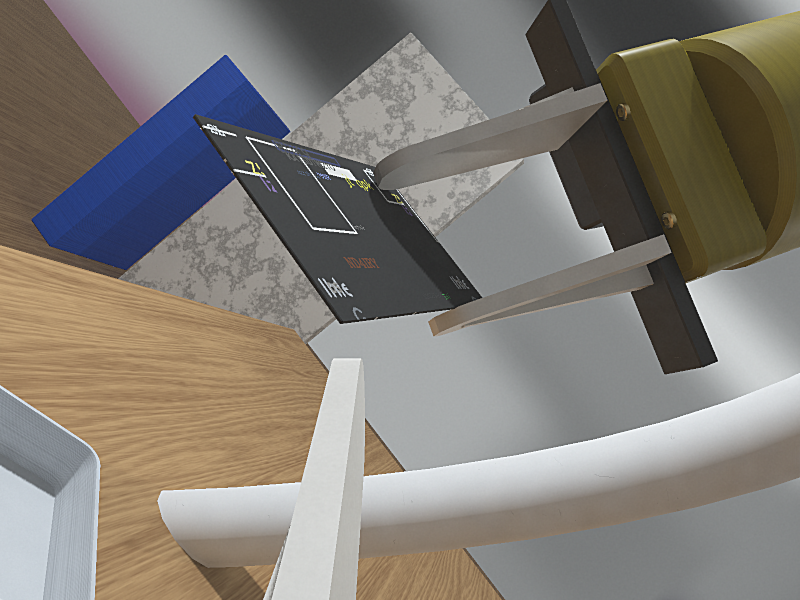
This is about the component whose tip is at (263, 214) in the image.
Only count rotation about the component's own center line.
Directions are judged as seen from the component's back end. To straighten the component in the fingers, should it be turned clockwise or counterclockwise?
counterclockwise

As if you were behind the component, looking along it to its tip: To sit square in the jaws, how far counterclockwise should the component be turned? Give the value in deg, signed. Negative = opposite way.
18

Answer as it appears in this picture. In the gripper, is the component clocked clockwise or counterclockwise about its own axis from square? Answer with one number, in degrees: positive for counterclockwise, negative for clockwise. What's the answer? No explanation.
18
